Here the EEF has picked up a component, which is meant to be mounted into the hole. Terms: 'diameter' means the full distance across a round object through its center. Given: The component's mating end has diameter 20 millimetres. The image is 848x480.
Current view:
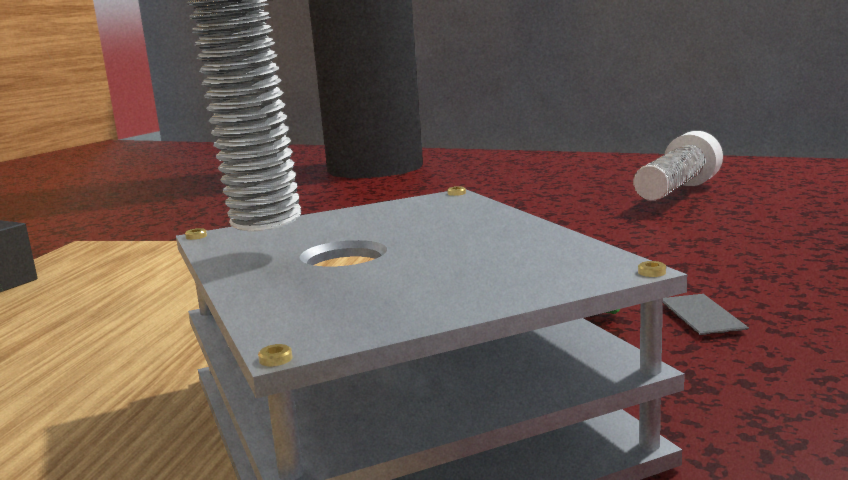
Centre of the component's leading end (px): (266, 219)
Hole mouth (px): (343, 252)
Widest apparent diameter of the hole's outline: 75 px
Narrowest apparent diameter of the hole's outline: 21 px
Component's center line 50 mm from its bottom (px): (232, 31)
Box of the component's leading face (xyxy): [232, 207, 299, 231]
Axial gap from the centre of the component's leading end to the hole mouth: 9.9 mm
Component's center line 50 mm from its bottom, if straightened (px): (241, 29)
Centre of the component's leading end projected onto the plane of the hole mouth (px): (270, 254)
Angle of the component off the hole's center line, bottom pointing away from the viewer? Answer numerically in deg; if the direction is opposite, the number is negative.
5
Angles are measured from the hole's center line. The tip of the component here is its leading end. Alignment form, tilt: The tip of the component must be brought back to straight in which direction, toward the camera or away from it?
The tip must be brought back 5° toward the camera.
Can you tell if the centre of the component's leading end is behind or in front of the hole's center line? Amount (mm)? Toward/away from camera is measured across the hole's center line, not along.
Behind, 6.8 mm
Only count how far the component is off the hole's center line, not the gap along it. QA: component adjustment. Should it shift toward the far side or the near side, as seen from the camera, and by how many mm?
Near side, 6.8 mm
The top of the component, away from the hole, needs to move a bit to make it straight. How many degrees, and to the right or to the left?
2° to the right
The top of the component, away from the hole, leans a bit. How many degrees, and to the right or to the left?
2° to the left
